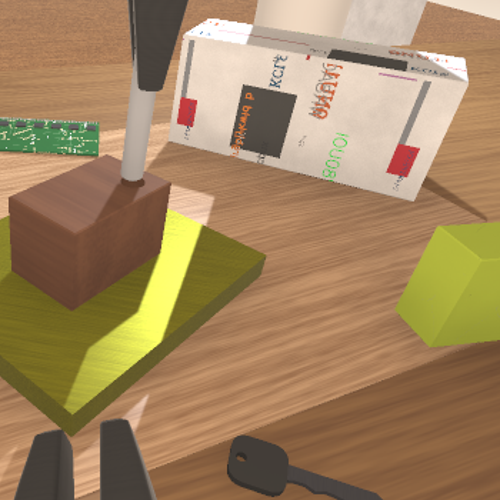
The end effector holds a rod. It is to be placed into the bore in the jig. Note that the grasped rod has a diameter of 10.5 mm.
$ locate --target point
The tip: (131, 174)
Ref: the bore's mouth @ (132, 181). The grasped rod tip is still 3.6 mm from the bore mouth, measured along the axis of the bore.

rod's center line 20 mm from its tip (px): (136, 138)
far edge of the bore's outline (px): (133, 176)

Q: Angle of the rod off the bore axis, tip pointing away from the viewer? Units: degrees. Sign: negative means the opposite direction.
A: 11

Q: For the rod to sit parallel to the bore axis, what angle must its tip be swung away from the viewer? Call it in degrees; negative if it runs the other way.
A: -11
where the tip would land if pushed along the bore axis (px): (130, 181)

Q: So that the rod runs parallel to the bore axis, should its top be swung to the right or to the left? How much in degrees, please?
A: 1° left
